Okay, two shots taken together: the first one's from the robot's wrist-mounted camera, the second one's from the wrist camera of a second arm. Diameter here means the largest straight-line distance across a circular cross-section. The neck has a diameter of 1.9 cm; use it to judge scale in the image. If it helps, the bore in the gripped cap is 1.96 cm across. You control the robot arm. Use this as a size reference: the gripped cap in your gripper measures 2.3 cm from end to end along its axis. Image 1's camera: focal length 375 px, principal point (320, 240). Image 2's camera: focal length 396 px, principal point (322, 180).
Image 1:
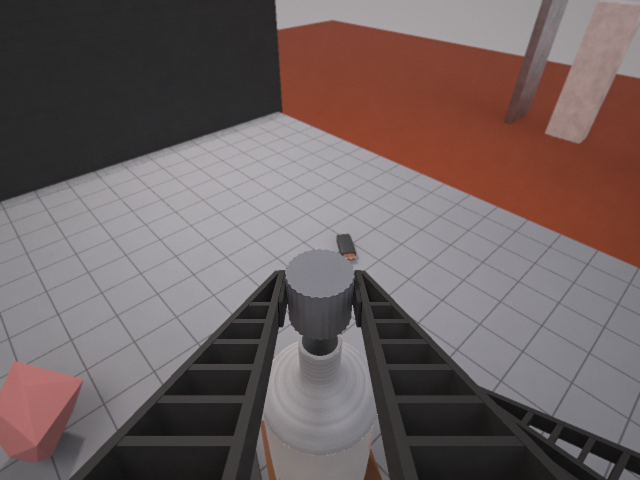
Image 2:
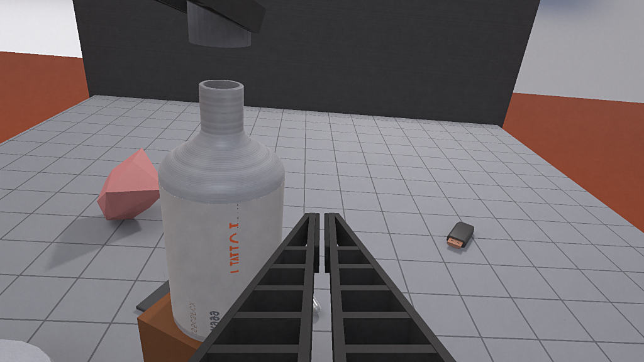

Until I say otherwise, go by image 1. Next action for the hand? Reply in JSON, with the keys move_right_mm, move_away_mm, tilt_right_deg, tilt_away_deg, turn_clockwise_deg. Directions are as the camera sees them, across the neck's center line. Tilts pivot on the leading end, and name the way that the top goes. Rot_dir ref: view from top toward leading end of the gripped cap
{"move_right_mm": 0.0, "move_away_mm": 0.0, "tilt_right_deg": 0, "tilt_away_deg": 0, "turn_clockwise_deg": 0}
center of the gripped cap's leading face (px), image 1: (320, 313)
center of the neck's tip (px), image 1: (320, 340)
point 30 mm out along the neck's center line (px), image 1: (320, 291)
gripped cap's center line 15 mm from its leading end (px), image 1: (319, 287)
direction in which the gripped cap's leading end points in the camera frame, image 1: [0.00, 0.77, 0.64]
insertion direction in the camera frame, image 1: [0.00, 0.77, 0.64]
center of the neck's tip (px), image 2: (221, 84)
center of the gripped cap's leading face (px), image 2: (220, 42)
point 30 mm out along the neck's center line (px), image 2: (219, 9)
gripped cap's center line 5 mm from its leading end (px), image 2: (219, 30)
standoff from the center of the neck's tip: 17.3 mm
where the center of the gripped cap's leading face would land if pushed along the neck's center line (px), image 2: (221, 84)
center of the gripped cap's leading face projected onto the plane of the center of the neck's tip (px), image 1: (320, 340)
